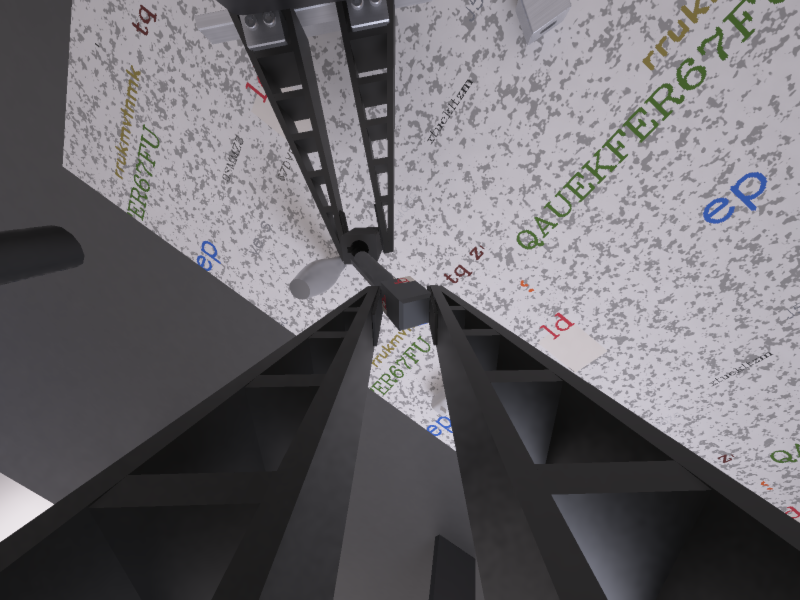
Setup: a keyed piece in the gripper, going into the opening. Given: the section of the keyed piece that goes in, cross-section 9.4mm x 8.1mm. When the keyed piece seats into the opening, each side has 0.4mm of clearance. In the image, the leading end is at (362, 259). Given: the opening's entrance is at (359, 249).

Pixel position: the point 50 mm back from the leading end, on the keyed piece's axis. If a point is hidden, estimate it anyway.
(409, 306)

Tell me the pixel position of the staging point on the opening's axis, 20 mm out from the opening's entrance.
(352, 258)

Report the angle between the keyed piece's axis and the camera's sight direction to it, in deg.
25°

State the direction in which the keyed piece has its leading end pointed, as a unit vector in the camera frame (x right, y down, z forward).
[-0.45, -0.43, 0.78]

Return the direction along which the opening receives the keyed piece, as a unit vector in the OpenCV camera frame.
[-0.03, -0.34, 0.94]

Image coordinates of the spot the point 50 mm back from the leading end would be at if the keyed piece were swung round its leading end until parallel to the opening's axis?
(339, 293)

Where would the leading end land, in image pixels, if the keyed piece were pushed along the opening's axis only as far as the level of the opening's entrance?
(362, 258)

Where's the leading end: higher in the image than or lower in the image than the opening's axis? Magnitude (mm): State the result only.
Lower, 4.4 mm

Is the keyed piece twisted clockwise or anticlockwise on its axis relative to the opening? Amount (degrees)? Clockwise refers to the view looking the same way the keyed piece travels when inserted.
0°

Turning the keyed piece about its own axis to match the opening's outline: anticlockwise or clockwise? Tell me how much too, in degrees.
0°

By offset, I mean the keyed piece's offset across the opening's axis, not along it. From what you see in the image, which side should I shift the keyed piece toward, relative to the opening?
The left

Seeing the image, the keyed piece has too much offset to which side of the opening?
The right

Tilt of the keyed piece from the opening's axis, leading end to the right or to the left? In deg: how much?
Left, 25°

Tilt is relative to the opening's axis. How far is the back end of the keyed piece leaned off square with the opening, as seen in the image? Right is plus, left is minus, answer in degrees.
25°

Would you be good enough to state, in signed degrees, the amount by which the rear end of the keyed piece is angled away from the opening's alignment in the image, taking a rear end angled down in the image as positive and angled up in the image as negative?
+7°

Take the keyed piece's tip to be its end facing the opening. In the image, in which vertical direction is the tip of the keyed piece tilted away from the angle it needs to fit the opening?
Up
